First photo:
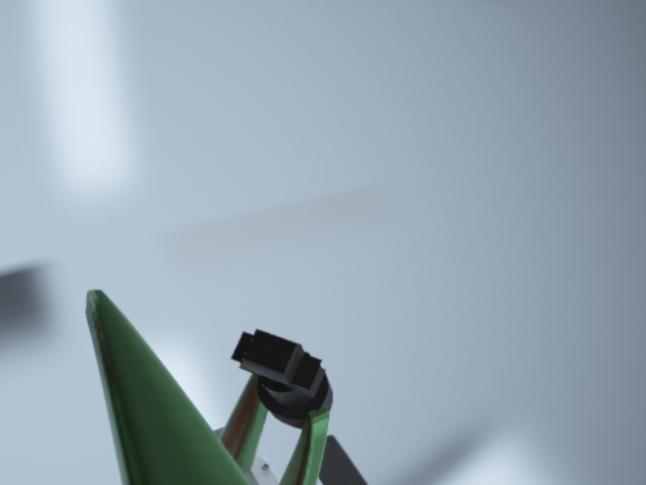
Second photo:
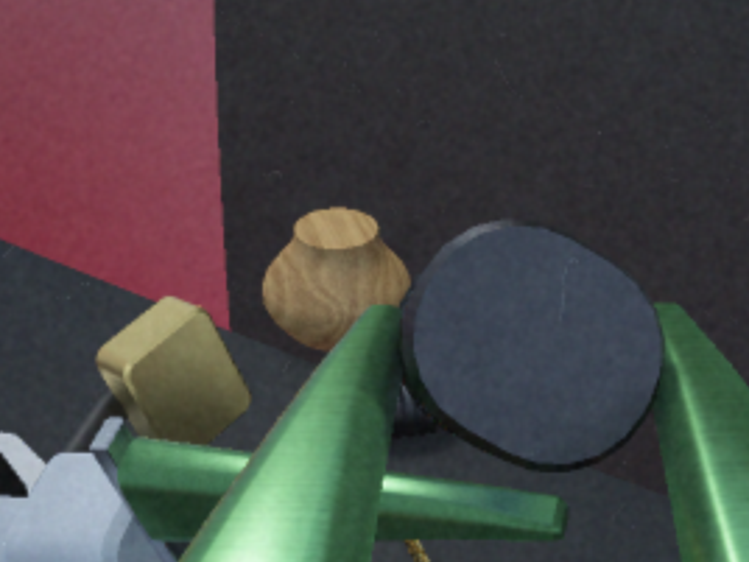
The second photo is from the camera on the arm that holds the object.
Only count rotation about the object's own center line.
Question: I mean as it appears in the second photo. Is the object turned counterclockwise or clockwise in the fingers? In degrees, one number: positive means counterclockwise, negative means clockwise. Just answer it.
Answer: -30.2

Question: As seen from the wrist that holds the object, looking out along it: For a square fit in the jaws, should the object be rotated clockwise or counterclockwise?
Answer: Counterclockwise

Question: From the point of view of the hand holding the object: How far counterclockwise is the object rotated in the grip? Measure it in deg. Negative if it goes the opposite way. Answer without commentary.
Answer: -30.2
